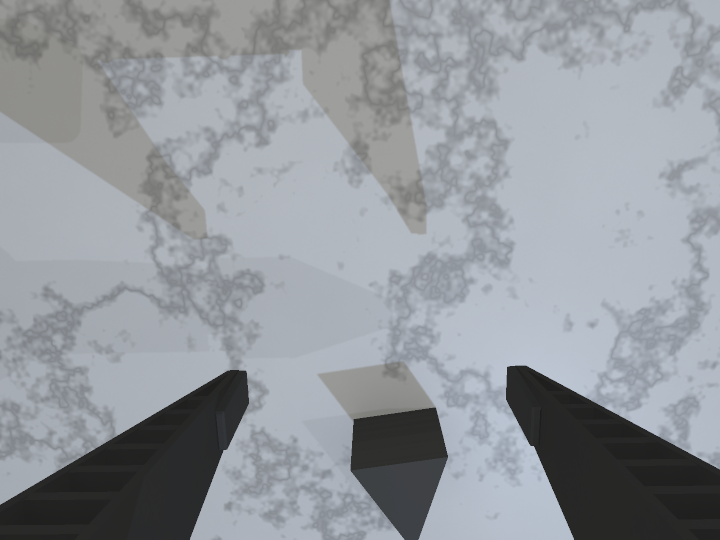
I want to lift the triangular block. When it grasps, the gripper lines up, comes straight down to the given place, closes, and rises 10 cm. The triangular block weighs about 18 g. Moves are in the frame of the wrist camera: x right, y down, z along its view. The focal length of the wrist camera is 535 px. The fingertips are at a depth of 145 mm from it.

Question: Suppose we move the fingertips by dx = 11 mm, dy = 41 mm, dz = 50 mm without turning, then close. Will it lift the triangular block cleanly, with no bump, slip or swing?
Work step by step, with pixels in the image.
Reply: Open fingertips: (305, 468) and (498, 466)
Their height above the table: 19 mm
Way in: clear.
The fingers overlap it by 15 mm from their tips.
Width at the pads: 25 mm
Once gripped, the pads press on it about 25° from head-on.
Weight: about 18 g
Center of mass: (401, 464), 1 mm horizontally from the middle of where it's gripped
The pads can hold that.
Answer: Yes.

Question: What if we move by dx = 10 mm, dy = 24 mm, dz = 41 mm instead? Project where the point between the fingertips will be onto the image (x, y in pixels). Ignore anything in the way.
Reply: (400, 428)

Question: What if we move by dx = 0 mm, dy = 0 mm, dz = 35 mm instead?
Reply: (373, 362)
